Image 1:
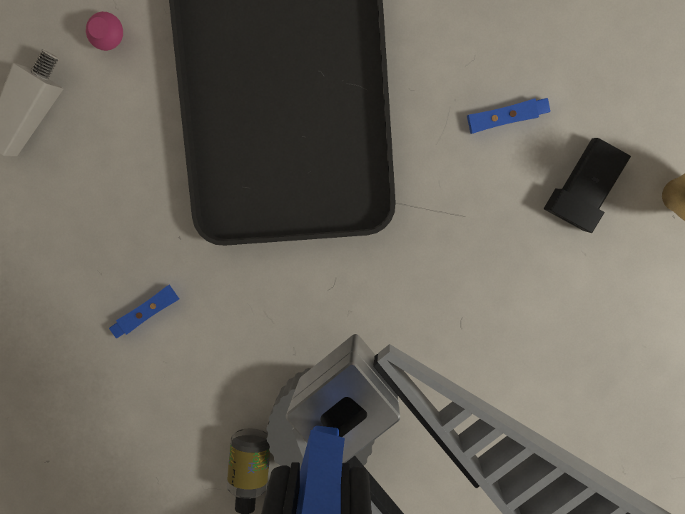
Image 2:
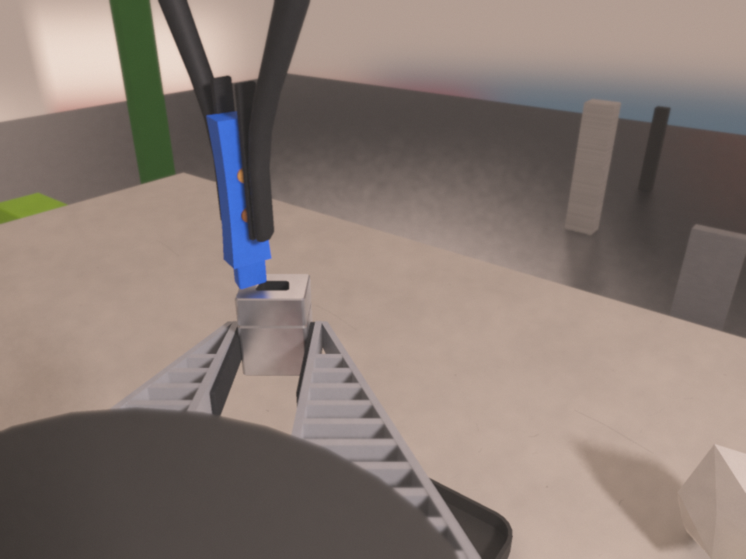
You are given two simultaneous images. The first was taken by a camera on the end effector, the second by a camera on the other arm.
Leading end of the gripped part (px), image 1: [322, 443]
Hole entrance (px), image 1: [342, 417]
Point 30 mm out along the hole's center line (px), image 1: [332, 492]
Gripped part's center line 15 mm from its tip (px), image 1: [319, 481]
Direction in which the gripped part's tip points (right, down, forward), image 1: [0.01, -0.16, 0.99]
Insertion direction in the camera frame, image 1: [0.06, -0.13, 0.99]
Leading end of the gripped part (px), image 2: [249, 281]
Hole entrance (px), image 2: [273, 285]
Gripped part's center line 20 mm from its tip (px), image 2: [242, 210]
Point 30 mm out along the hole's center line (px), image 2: [264, 175]
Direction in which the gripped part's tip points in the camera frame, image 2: [-0.01, 0.87, 0.49]
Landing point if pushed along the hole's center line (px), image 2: [250, 287]
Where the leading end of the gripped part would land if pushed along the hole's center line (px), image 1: [322, 439]

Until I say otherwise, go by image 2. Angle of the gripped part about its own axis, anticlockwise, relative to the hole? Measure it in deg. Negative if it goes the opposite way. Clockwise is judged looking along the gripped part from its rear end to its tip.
35

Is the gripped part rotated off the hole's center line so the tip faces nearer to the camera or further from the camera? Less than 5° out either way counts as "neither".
neither

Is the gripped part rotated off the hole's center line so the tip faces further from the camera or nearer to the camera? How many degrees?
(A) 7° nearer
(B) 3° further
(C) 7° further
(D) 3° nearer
B

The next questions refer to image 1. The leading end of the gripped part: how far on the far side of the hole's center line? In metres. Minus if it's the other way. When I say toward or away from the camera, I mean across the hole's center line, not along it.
0.005

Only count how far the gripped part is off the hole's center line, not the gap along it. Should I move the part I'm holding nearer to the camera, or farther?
I should move it nearer.
